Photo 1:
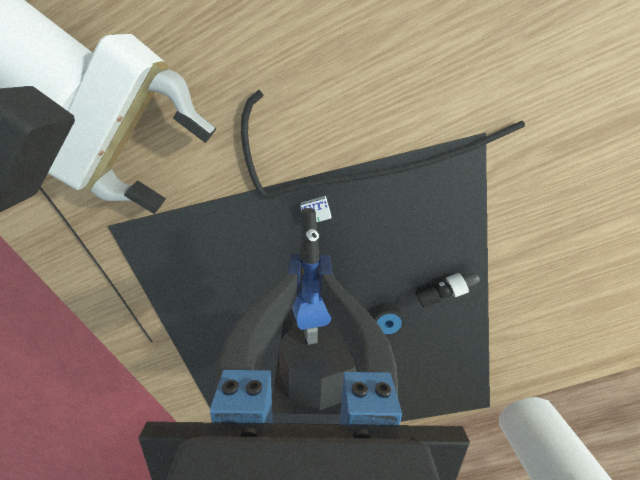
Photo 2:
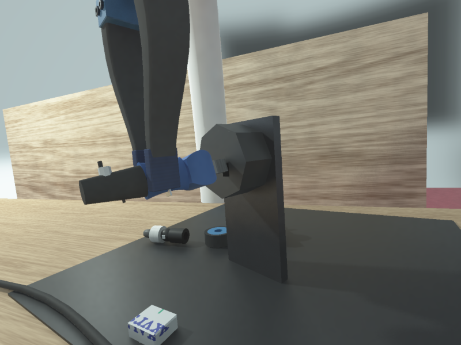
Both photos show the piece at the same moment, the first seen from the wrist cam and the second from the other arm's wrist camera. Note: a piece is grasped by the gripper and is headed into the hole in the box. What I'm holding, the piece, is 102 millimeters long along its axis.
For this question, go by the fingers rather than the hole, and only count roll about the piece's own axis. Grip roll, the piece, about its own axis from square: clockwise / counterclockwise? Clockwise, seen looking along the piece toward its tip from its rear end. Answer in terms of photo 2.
counterclockwise

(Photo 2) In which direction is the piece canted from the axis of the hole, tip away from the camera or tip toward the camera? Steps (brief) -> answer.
If it were straight, the piece would be seen about 50° from end-on
It's seen about 48° from end-on
Its rear end leans 50 - 48 = 2° toward the camera, so its tip points away from the camera
=> away

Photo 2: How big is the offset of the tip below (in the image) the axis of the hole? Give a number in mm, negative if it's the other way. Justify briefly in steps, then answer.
Tip at (223, 165), hole at (225, 170)
Gap along the axis ≈ 1.5 mm
Pushed straight in, it lands at (225, 165)
Its miss has a component of 4.6 px up in the image
Scale that way ≈ 1.21 px/mm
Offset = 4.6 / 1.21 = 3.8 mm
=> -3.8

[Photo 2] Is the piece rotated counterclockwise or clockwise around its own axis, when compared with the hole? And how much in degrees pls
counterclockwise, 14 deg

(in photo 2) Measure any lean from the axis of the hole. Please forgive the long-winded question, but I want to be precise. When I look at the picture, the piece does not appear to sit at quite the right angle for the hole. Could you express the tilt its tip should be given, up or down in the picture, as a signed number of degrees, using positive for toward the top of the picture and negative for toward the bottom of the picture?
-2°

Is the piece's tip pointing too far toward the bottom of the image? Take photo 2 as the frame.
No
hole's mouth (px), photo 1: (310, 337)
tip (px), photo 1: (310, 339)
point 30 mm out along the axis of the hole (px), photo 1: (311, 305)
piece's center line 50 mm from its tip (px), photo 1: (310, 282)
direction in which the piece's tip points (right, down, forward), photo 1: [0.01, 0.93, 0.37]
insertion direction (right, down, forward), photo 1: [-0.03, 0.91, 0.41]
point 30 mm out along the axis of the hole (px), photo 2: (195, 174)
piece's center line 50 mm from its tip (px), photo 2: (169, 175)
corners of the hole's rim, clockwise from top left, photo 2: (222, 163), (228, 163), (229, 176), (223, 176)
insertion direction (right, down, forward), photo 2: [0.74, -0.12, 0.66]
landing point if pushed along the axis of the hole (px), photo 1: (310, 341)
